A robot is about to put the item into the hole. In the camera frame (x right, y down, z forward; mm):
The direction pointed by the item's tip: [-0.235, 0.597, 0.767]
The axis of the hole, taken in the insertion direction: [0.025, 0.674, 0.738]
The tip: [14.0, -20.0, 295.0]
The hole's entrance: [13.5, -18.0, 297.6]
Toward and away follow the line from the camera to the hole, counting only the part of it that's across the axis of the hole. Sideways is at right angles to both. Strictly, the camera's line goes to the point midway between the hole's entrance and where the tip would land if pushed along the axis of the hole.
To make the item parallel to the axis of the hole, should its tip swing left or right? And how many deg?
Right, 15°

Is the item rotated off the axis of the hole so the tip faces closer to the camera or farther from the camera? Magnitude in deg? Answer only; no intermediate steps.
Farther, 4°

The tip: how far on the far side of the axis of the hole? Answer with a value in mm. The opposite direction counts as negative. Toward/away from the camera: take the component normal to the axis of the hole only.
0

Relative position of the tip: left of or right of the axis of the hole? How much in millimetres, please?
Right, 1 mm
